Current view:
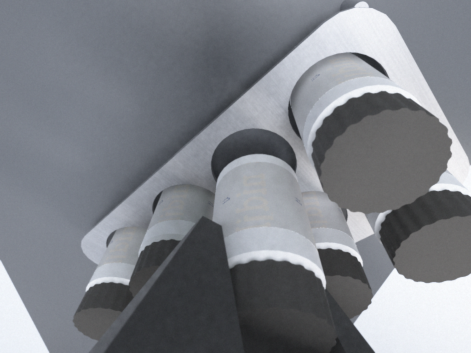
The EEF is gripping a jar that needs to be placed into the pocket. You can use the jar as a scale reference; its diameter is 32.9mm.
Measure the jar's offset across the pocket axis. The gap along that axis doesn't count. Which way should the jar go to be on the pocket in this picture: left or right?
left
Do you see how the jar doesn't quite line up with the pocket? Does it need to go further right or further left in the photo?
It needs to go further left.
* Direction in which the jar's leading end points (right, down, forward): [0.02, -0.59, 0.81]
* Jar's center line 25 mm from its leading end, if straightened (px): (258, 229)
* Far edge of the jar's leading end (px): (257, 211)
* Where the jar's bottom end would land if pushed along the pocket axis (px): (256, 171)
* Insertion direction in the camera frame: [0.04, -0.57, 0.82]
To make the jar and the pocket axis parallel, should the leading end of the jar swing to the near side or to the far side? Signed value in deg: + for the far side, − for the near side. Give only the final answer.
+1.3
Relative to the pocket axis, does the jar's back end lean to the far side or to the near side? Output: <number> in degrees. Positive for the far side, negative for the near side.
+1.3
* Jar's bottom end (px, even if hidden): (256, 185)
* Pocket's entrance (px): (253, 167)
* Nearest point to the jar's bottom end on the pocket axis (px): (253, 182)
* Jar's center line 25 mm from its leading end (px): (260, 230)
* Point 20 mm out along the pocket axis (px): (254, 196)
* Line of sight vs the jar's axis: 37.8°
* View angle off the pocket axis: 32.8°
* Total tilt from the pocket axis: 1.8°
